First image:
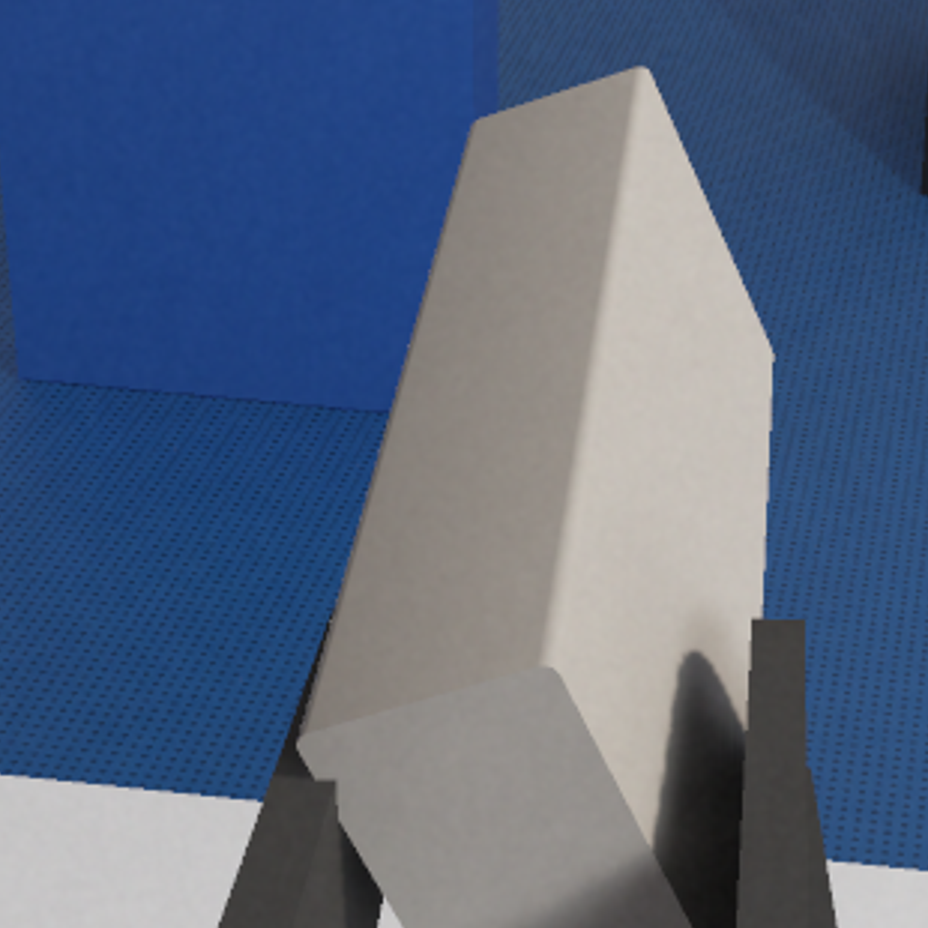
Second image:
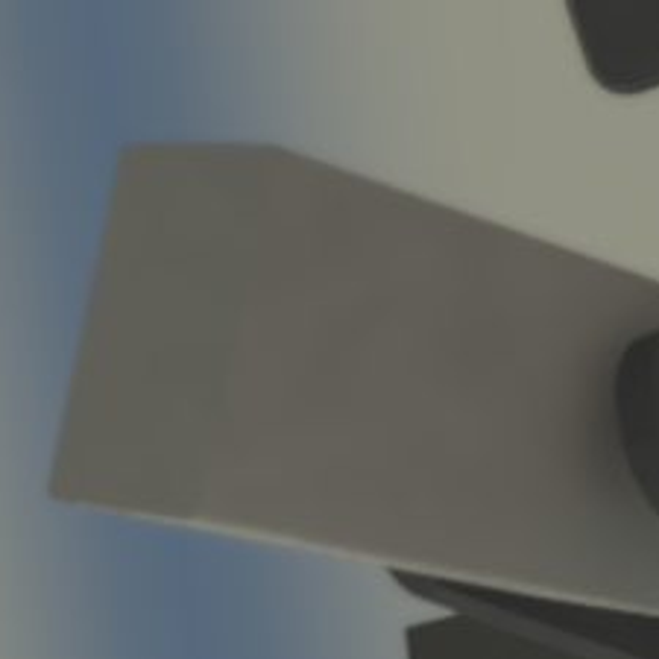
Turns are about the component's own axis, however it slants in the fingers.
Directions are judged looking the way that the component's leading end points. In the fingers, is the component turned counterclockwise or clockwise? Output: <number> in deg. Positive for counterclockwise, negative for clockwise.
22.7
